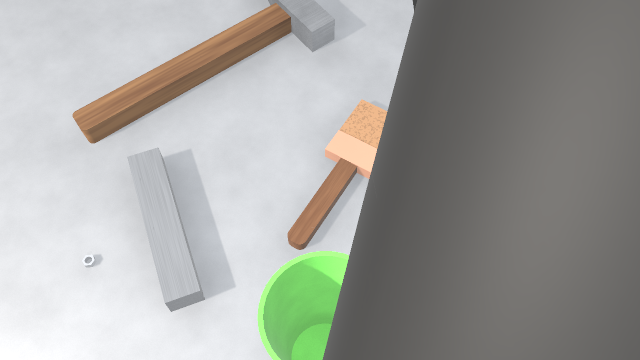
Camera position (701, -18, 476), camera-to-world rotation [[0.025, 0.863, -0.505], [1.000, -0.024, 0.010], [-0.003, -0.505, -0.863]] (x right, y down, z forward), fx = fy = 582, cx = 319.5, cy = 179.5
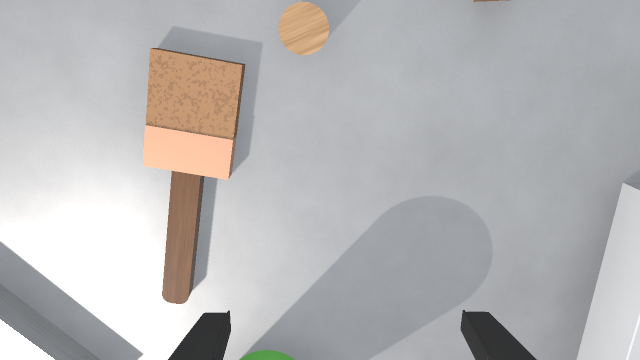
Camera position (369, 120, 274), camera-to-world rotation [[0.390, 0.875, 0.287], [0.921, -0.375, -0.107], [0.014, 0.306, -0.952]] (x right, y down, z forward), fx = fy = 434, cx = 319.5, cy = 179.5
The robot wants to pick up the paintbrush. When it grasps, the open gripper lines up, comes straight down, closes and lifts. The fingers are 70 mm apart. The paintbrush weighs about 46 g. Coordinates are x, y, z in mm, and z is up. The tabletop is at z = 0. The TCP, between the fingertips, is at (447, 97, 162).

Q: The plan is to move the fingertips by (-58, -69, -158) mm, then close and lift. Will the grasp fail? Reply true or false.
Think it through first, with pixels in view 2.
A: Open fingertips: (135, 130) and (248, 131)
Their height above the table: 4 mm
Way in: clear.
The fingers overlap it by 9 mm from their tips.
Width at the pads: 54 mm
Once gripped, the pads press on it about 10° from head-on.
Weight: about 46 g
Center of mass: (189, 161), 20 mm horizontally from the middle of where it's gripped
The pads can hold that.
Answer: false
